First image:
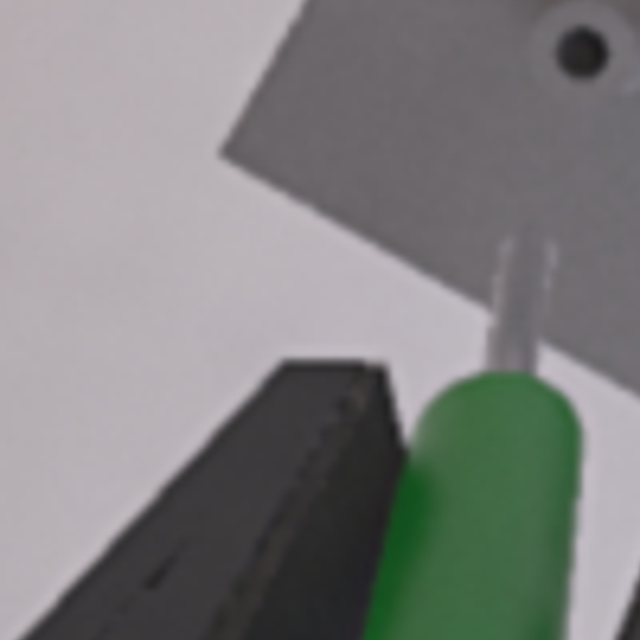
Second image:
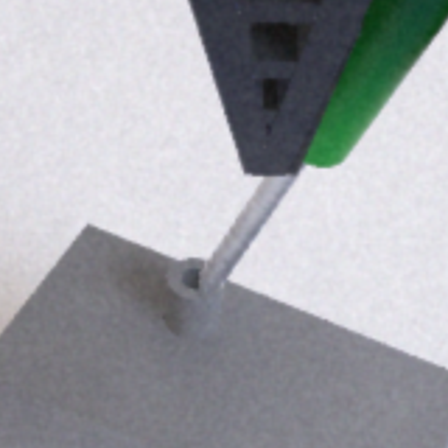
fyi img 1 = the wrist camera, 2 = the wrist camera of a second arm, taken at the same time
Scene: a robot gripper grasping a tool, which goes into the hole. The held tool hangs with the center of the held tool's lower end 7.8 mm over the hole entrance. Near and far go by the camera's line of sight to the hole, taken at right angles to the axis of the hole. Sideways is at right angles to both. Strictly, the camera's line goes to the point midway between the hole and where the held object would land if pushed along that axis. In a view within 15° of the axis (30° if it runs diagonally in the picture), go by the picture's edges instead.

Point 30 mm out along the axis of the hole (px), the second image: (211,98)

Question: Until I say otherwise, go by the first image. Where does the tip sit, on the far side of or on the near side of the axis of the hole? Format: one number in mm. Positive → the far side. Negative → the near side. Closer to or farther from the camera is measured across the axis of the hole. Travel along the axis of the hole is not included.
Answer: 5

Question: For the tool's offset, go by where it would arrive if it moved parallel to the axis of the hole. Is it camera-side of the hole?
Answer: No.
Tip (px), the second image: (199,296)
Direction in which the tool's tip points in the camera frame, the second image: [-0.39, 0.48, 0.79]
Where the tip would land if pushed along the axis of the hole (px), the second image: (195,338)
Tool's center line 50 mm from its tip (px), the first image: (472,605)
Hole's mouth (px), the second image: (195,278)
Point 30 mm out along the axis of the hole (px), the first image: (399,132)
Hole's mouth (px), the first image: (582,53)
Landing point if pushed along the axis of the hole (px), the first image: (573,202)
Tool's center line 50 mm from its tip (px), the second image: (387,21)
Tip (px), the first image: (531,226)

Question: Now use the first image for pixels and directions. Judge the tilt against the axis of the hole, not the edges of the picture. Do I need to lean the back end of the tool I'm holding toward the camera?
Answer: No.

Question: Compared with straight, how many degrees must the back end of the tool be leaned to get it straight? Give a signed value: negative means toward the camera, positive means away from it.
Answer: +11°

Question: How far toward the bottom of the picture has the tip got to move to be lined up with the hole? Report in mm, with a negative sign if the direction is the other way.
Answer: -9

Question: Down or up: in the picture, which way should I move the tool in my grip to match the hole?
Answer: up
